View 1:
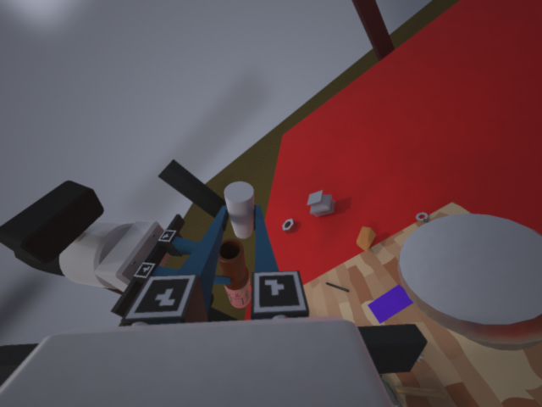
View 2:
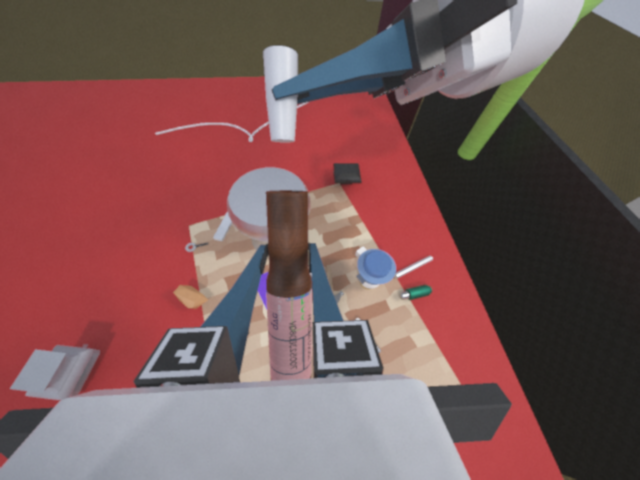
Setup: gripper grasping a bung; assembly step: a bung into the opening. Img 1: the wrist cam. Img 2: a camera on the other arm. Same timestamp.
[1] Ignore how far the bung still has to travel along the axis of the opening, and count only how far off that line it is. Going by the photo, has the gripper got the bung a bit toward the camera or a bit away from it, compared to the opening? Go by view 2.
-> A bit away from the camera, 14 mm.
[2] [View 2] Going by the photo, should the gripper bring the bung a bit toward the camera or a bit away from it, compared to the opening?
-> A bit toward the camera, 14 mm.
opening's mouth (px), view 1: (229, 249)
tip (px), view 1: (243, 231)
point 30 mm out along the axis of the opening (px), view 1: (225, 230)
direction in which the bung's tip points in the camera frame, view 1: [-0.03, 0.67, 0.74]
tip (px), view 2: (282, 140)
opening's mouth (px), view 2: (287, 191)
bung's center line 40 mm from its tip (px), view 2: (280, 63)
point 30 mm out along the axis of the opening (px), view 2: (285, 134)
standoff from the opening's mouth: 29 mm
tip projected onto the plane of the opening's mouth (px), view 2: (284, 189)
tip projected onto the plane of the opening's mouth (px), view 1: (245, 249)
